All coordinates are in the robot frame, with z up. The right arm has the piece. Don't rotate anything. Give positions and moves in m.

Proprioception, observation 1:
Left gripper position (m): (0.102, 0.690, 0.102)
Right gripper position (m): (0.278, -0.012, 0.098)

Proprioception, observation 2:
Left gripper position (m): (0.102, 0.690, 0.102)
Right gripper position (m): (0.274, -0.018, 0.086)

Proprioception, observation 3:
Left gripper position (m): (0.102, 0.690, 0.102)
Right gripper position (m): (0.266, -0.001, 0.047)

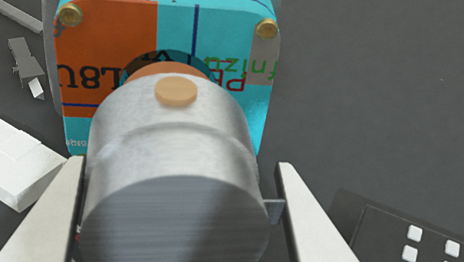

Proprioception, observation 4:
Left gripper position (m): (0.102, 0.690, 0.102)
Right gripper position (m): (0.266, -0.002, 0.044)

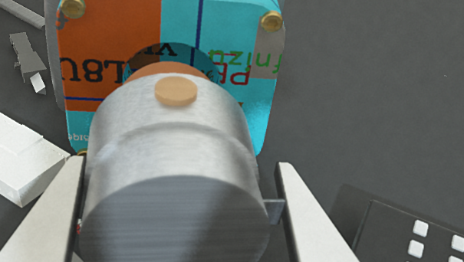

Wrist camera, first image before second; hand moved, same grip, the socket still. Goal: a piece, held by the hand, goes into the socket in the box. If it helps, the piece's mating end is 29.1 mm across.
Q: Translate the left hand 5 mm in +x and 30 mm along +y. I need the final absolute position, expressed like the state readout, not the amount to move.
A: (0.107, 0.720, 0.102)
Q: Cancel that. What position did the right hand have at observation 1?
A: (0.278, -0.012, 0.098)
